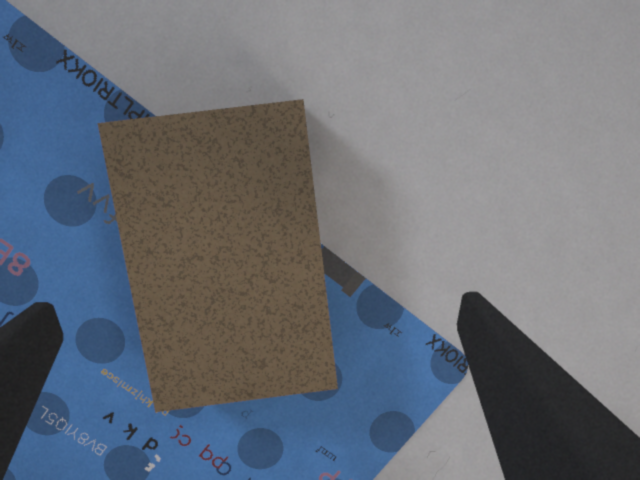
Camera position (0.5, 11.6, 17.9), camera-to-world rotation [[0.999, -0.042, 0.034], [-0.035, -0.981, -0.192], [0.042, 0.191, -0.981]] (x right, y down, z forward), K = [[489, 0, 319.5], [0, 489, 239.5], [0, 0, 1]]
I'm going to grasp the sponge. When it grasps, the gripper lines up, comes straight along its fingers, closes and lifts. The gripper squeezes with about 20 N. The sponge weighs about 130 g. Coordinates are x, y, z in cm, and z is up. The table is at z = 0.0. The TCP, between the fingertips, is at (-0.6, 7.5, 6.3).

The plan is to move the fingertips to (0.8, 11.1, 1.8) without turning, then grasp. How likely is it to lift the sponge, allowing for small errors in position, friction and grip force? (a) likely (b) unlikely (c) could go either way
b
